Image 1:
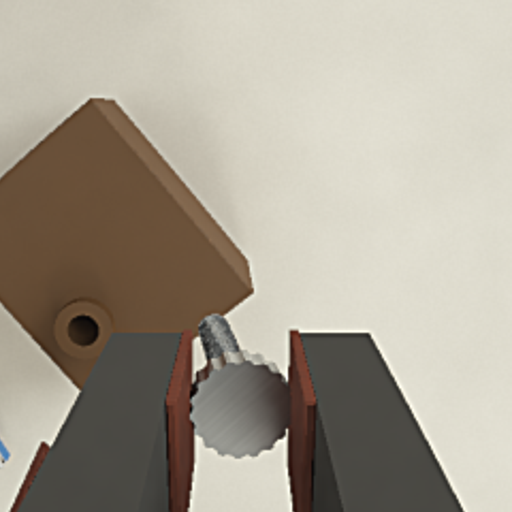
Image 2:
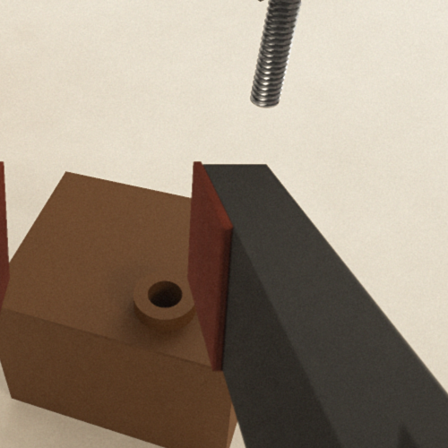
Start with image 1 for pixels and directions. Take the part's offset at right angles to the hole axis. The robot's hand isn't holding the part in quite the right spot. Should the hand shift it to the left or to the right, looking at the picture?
It should shift it to the left.

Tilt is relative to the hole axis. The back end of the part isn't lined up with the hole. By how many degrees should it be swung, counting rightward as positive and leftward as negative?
-6°

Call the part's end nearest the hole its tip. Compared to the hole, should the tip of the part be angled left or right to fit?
Right.

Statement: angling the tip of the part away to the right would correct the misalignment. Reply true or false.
true

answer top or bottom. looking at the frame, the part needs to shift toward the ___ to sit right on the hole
bottom

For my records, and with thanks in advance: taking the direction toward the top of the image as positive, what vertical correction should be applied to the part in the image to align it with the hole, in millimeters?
-8.7 mm
